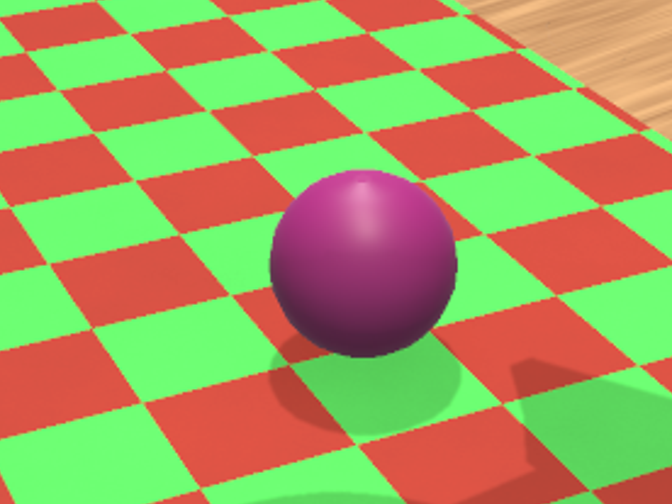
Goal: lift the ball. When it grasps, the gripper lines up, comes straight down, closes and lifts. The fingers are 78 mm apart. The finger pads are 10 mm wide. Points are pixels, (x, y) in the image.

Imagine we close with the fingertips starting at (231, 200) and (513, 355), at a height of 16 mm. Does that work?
Yes.
